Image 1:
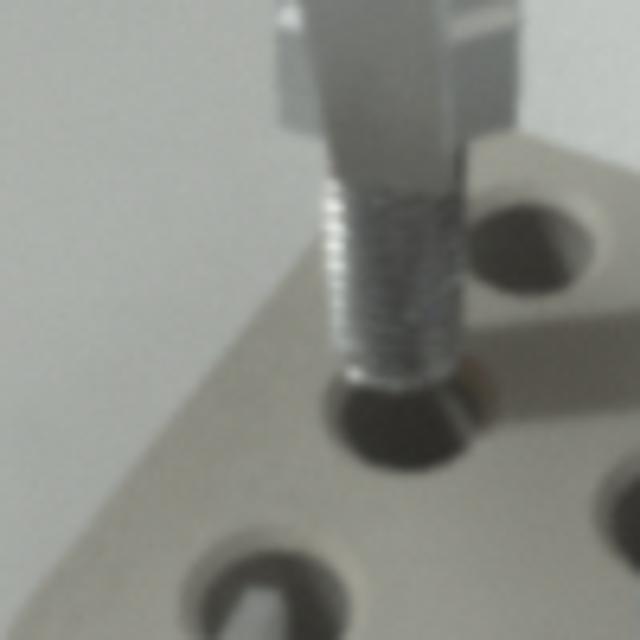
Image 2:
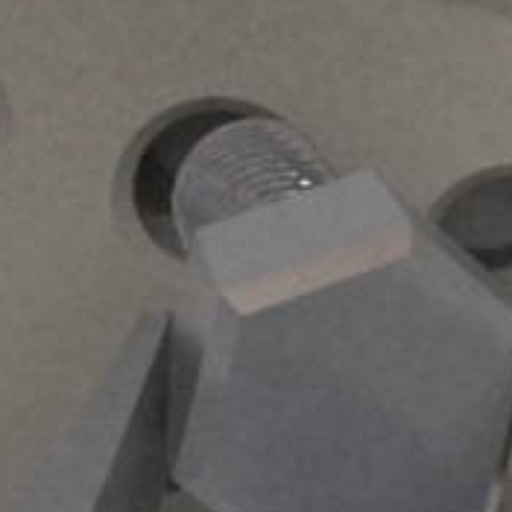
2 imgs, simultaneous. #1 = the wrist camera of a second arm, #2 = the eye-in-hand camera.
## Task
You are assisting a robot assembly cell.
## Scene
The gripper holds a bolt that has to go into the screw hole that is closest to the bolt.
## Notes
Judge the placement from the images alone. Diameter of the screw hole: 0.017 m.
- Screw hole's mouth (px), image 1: (410, 406)
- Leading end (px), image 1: (397, 349)
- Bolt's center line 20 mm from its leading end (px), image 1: (397, 208)
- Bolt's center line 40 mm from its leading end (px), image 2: (339, 363)
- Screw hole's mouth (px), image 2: (216, 196)
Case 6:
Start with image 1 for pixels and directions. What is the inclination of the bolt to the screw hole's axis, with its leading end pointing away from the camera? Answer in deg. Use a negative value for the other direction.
-10
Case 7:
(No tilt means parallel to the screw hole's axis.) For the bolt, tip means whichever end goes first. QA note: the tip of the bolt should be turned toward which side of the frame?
Right
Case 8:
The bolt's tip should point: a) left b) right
b
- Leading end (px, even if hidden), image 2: (252, 192)
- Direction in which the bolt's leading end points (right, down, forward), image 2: [-0.27, -0.20, 0.94]
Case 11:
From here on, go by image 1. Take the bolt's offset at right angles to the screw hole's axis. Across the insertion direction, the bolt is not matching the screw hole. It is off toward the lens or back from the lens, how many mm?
Back from the lens, 4 mm.
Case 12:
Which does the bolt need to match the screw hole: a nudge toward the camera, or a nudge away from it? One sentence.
It needs a nudge toward the camera.
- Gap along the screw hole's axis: 5 mm
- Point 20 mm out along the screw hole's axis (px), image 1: (404, 288)
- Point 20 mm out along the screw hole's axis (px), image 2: (211, 273)
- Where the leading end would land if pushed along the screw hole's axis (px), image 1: (399, 380)
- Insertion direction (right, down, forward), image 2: [-0.10, -0.21, 0.97]
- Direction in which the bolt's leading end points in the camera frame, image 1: [-0.05, 0.83, 0.56]
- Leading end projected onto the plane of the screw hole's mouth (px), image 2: (252, 173)
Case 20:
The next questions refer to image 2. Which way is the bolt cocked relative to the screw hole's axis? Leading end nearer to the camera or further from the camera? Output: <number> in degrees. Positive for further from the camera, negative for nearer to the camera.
1
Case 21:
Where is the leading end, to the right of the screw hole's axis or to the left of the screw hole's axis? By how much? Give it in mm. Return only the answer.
Right, 3 mm
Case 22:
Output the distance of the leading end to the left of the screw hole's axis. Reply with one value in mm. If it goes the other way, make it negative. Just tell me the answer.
-3
